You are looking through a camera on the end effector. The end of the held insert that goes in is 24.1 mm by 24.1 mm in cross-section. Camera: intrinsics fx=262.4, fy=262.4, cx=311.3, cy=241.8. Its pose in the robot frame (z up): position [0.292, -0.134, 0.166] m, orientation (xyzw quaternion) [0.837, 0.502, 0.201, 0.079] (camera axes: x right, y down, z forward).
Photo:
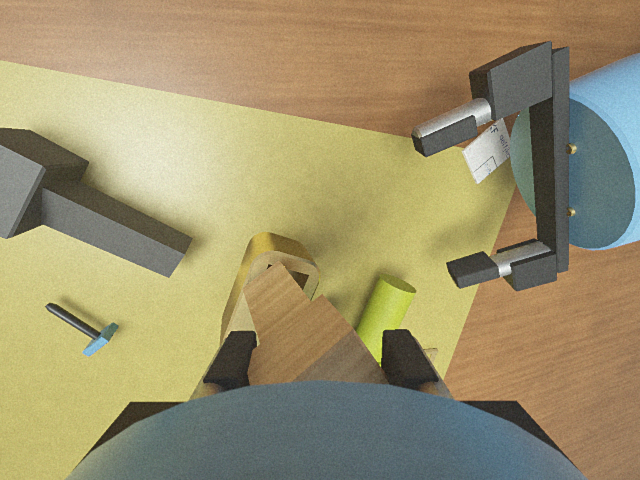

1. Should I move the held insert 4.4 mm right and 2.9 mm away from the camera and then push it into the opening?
Not yet. Tilt the held insert's rear end 7° left, pivoting on its tip. Roll it 35° counterclockwise, as seen from its rear end. Then make that move, and guide it straight in.
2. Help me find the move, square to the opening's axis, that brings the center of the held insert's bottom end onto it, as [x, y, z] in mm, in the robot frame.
[3.9, 3.6, 0.0]
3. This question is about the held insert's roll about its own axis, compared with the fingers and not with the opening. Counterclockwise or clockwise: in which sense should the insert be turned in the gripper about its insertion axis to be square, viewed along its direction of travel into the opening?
Clockwise
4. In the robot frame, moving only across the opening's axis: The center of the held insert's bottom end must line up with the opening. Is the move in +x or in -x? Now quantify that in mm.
3.9 mm +x
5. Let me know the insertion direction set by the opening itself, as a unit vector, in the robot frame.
[0.00, 0.00, -1.00]
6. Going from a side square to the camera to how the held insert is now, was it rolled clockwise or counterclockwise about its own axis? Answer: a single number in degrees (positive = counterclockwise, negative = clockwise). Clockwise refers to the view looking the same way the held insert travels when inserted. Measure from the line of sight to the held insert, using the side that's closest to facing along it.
+9
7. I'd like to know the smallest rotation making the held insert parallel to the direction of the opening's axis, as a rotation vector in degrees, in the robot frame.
[7, -1, 0]
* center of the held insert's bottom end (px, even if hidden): (273, 288)
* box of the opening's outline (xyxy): [253, 264, 309, 311]
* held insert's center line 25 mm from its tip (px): (286, 312)
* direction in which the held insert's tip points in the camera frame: [-0.38, -0.29, 0.88]
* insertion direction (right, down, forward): [-0.26, -0.33, 0.91]
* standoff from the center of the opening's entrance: 2.0 mm
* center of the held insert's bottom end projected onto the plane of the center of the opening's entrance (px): (272, 286)
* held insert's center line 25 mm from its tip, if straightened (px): (280, 315)
